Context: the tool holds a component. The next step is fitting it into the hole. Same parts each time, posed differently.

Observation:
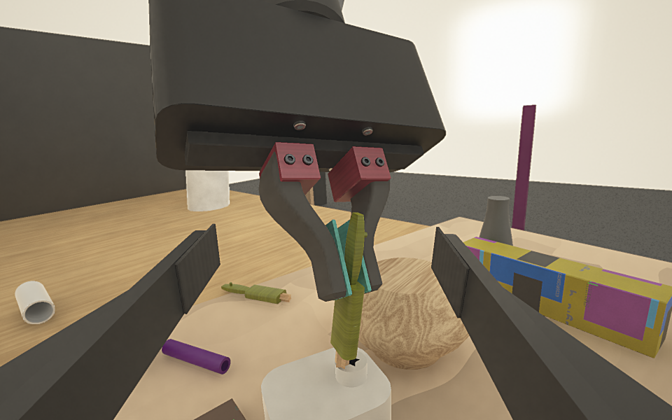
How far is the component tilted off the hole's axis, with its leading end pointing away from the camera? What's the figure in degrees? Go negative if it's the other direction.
-4

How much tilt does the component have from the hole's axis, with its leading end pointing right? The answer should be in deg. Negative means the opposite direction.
-8

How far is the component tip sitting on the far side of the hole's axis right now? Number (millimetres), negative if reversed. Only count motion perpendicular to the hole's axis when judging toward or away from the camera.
-3

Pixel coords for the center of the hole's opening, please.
[350, 360]

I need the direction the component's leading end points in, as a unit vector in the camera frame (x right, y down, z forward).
[-0.10, 0.98, 0.18]

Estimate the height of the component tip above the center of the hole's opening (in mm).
1

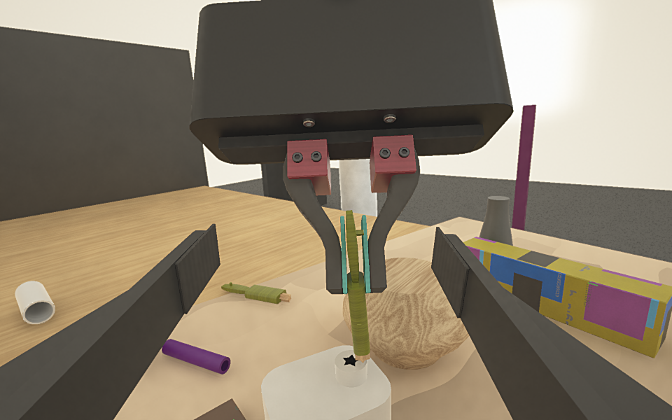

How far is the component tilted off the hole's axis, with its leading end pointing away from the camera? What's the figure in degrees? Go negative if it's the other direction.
1

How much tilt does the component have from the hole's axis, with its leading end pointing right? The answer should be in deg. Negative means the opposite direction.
3

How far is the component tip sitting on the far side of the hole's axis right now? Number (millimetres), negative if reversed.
0

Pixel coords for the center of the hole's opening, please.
[350, 360]

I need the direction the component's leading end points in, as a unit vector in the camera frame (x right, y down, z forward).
[0.10, 0.96, 0.27]

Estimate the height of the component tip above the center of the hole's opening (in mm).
2

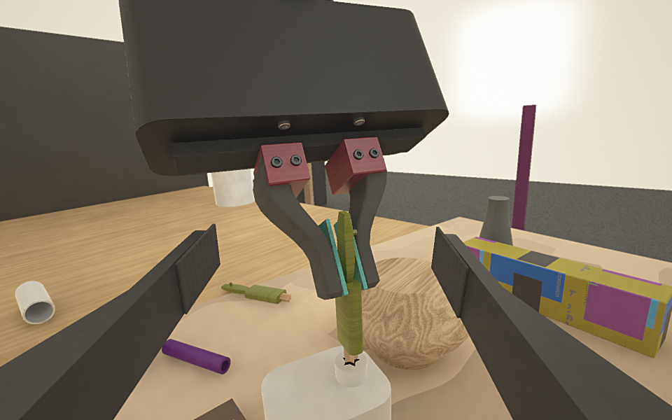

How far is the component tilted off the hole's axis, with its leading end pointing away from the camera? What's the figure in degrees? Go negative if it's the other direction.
0

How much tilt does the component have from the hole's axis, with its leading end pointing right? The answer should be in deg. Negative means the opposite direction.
0

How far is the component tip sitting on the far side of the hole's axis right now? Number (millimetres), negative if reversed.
0

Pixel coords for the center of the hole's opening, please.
[350, 360]

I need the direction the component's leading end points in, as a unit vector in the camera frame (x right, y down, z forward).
[0.05, 0.97, 0.25]

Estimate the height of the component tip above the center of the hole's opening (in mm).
1

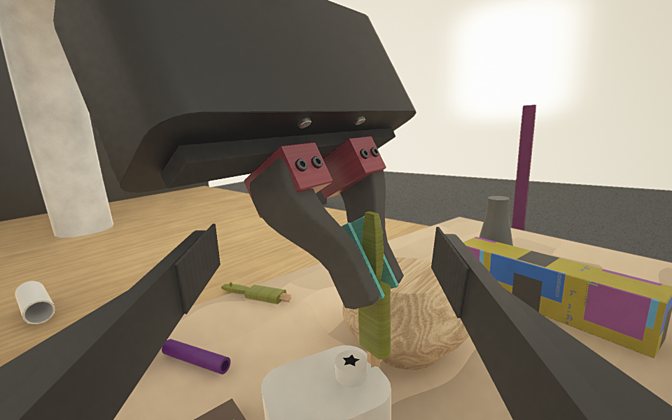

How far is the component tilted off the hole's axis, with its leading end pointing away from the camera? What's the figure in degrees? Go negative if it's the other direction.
0

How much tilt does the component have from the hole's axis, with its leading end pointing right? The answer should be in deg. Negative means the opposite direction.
0

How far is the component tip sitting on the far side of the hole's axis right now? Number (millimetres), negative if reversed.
-3

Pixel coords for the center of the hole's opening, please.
[350, 360]

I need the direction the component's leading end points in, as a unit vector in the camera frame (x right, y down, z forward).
[0.05, 0.97, 0.25]

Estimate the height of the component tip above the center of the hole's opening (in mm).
1

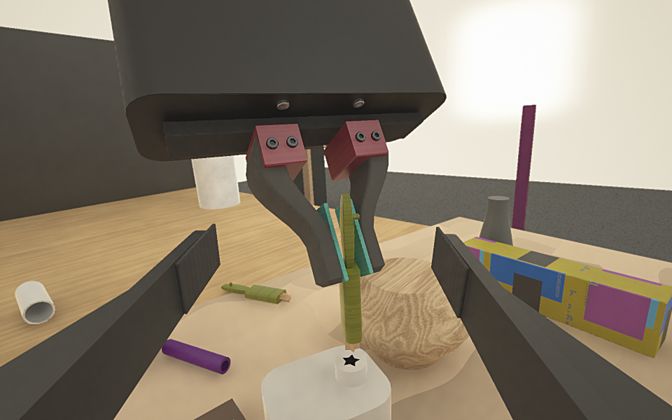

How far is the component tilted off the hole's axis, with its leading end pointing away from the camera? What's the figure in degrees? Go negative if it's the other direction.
0

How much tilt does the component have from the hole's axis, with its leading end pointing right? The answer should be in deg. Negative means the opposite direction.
0

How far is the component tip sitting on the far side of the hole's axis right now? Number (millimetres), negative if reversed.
-2

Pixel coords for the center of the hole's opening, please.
[350, 360]

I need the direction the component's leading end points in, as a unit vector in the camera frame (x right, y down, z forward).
[0.05, 0.97, 0.25]

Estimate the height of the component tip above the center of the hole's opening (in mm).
9

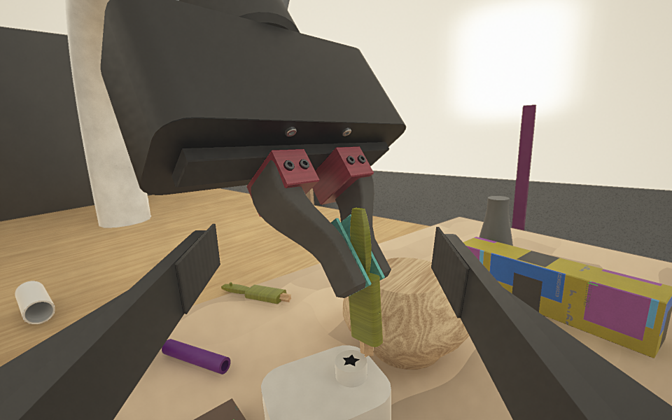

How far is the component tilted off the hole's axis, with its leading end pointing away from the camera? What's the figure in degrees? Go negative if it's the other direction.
-2

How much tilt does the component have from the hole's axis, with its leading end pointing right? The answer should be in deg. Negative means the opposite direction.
2

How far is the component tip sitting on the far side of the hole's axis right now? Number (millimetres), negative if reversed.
4

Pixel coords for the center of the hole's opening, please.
[350, 360]

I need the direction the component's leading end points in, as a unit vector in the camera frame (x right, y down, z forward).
[0.08, 0.97, 0.21]

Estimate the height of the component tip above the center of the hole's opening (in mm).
1

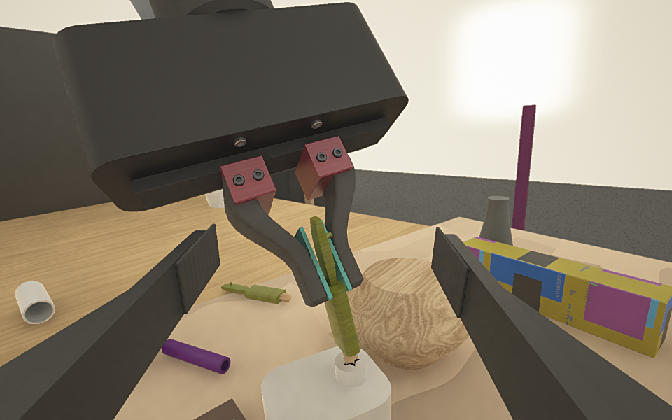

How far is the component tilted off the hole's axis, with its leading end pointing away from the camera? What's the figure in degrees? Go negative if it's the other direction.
1

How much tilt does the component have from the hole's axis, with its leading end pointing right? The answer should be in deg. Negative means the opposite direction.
10

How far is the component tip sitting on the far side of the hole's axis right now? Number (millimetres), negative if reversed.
0

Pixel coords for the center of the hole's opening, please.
[350, 360]

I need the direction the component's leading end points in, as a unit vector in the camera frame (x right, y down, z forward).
[0.22, 0.94, 0.26]

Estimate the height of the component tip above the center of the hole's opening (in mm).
1

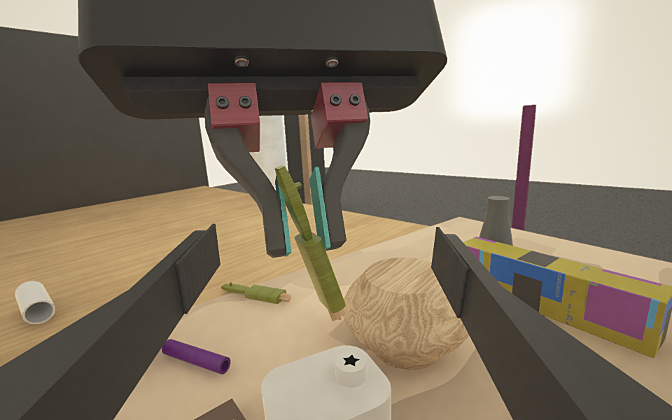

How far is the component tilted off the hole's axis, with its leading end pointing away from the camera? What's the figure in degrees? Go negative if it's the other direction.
5

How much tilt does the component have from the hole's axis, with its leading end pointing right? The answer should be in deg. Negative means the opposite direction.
15

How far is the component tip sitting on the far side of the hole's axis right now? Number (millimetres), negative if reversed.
-2

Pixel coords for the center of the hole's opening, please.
[350, 360]

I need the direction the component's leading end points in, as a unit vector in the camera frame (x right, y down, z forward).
[0.31, 0.89, 0.33]

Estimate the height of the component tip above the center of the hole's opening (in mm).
24
